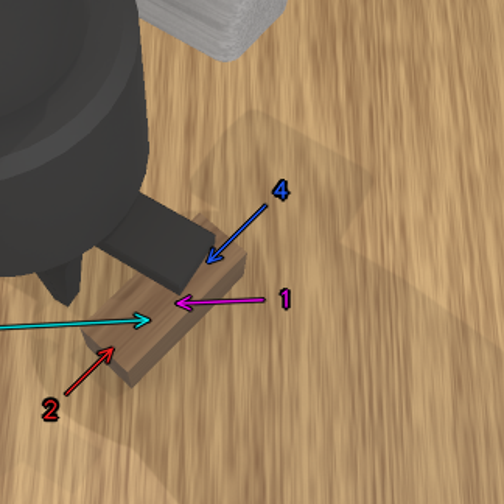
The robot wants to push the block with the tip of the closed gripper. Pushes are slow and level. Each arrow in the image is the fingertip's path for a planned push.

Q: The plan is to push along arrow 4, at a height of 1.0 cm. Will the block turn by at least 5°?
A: No
